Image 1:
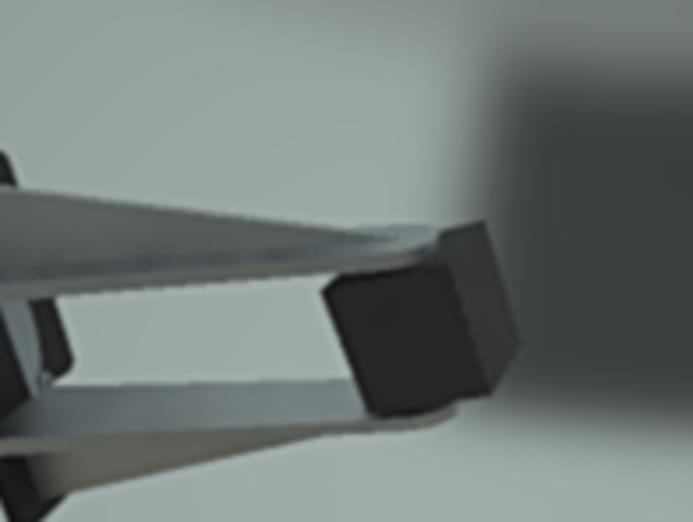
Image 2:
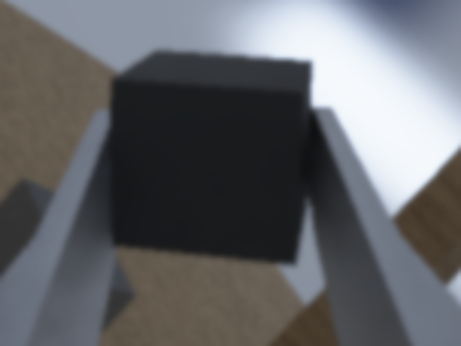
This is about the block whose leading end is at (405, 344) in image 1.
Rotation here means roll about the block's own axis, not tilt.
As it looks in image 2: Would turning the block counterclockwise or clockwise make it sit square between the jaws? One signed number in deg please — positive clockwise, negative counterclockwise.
-10
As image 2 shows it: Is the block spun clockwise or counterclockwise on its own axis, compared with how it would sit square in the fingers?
Clockwise
